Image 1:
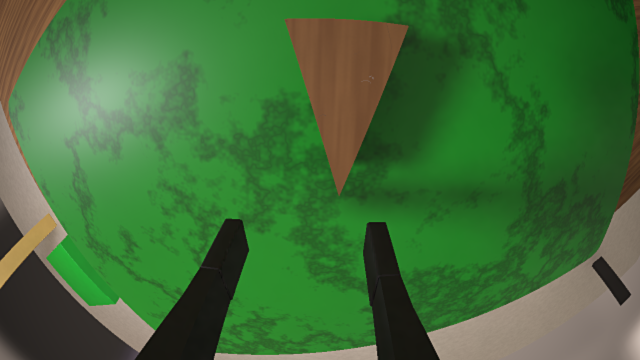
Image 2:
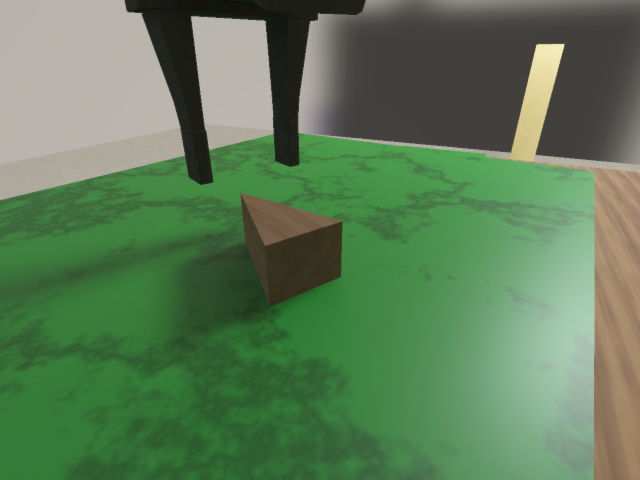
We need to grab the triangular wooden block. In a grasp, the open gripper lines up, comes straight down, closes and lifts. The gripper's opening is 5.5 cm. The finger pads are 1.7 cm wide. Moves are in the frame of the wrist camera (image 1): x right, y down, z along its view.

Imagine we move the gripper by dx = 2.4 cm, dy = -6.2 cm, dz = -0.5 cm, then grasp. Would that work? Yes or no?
Yes

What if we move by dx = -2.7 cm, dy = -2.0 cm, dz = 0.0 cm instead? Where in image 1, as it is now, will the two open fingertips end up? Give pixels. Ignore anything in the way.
(194, 192) and (304, 194)

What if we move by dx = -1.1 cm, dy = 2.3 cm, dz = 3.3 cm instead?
(245, 259) and (334, 263)

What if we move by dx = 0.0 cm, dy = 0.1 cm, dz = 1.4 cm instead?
(253, 231) and (359, 233)
